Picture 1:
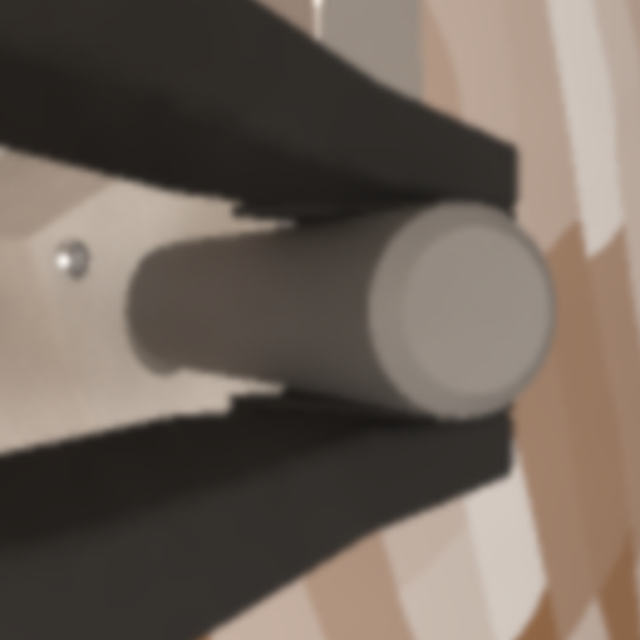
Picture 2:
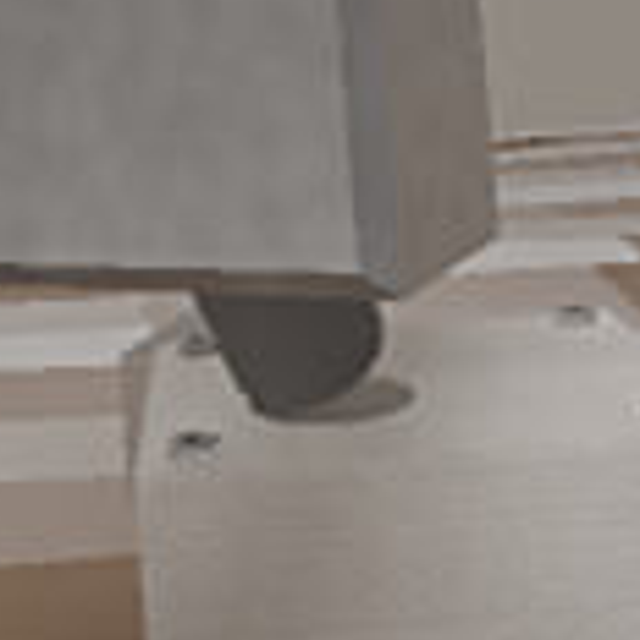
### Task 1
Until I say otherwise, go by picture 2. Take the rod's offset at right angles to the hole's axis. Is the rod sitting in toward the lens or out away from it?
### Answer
in

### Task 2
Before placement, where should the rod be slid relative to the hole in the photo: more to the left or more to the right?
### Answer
It should be slid more to the right.

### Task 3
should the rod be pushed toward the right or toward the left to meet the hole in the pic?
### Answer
toward the right

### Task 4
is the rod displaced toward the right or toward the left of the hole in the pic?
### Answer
toward the left

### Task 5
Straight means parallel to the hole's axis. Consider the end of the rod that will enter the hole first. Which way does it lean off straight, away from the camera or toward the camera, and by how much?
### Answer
Away from the camera, 31.5°

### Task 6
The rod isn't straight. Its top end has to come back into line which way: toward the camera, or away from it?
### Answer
away

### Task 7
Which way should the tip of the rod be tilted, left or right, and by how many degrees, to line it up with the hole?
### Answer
Left, 13.5 degrees

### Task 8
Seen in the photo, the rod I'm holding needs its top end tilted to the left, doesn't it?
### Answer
No

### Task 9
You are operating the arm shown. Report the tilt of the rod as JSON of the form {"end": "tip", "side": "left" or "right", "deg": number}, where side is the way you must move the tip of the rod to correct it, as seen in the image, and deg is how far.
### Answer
{"end": "tip", "side": "left", "deg": 13.5}
